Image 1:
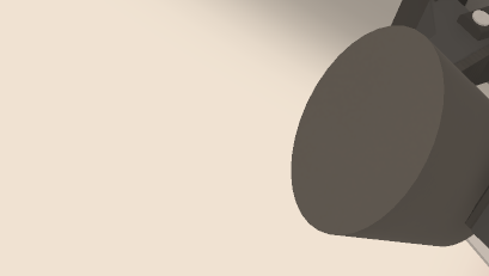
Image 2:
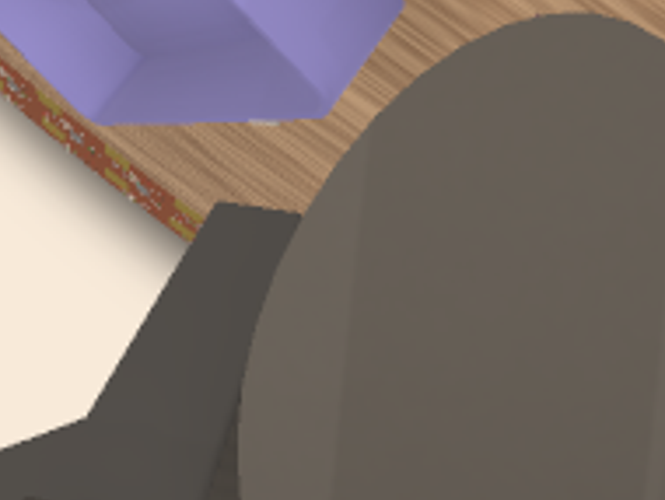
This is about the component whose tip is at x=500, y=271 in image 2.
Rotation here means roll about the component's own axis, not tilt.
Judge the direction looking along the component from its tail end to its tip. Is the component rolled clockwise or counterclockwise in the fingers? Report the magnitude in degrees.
17° clockwise

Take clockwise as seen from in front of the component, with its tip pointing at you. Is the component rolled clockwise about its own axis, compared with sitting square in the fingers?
No

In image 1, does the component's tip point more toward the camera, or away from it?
Toward
